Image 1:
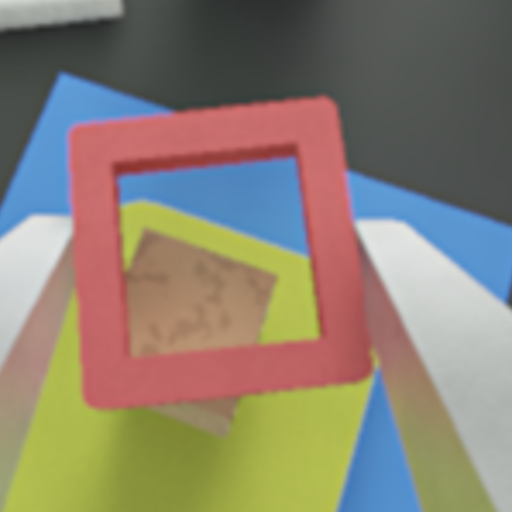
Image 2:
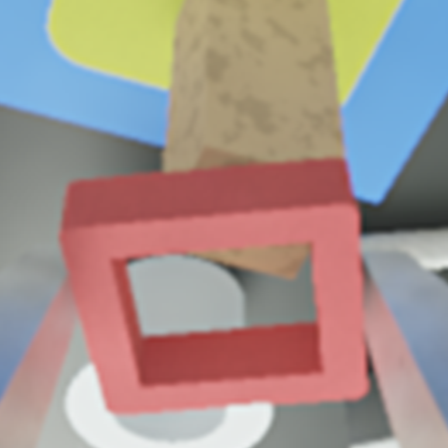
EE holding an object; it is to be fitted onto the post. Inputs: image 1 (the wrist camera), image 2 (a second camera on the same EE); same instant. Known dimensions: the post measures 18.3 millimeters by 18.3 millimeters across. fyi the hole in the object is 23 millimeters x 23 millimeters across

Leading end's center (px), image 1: [216, 257]
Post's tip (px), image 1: [185, 319]
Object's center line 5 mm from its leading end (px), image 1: [215, 250]
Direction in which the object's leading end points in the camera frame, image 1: [0.03, 0.37, 0.93]
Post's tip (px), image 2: [251, 215]
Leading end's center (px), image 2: [220, 266]
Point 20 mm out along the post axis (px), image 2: [253, 353]
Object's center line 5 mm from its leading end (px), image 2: [221, 297]
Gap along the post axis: 1.7 mm
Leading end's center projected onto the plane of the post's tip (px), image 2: [220, 256]
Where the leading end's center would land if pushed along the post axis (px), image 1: [216, 259]
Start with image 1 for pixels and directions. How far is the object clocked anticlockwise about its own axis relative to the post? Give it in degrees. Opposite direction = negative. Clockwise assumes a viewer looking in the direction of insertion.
25
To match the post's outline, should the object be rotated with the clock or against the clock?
with
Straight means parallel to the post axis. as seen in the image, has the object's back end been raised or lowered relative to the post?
it's been lowered.
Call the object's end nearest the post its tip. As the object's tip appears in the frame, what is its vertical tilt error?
Tip tilted up
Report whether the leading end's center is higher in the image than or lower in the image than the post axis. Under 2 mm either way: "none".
Higher
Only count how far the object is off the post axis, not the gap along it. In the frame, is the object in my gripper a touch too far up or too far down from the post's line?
up
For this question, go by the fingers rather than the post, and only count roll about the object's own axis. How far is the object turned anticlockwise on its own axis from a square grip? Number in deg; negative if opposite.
7
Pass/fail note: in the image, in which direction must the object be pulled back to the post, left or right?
Left
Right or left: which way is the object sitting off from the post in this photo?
right
